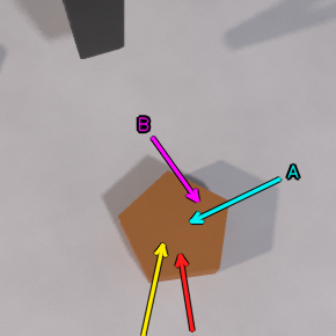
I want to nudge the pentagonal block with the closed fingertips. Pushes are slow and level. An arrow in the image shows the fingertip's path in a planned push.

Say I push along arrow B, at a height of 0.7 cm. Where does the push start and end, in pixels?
From (152, 138) to (197, 200)

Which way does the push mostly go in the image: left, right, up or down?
down

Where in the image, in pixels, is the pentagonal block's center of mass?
(175, 230)

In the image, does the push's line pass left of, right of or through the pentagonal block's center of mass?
Right of it

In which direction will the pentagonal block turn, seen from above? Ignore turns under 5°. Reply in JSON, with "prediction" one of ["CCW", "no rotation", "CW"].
{"prediction": "CW"}
